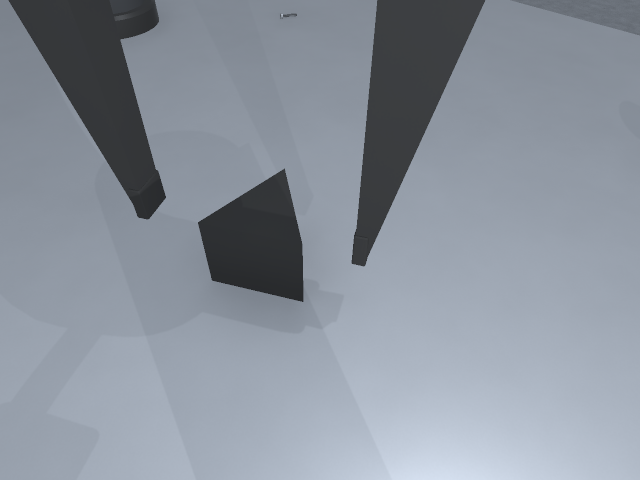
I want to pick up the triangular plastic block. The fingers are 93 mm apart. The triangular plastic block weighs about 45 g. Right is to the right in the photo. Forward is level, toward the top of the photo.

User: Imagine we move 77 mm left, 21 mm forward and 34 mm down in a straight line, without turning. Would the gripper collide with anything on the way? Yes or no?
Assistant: Yes
